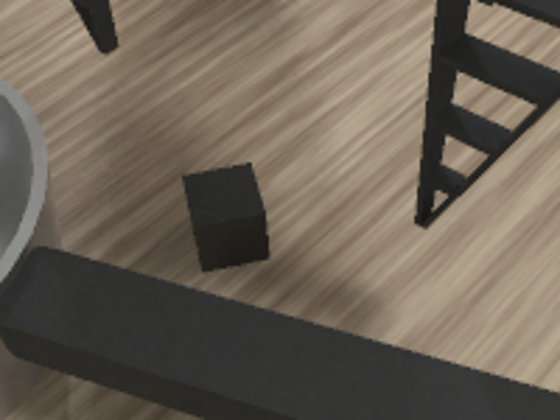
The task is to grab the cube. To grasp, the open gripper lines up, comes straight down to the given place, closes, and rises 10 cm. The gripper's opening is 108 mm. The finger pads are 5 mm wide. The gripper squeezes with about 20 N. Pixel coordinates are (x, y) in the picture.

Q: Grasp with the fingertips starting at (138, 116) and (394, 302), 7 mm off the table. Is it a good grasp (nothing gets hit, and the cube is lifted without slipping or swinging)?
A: No.
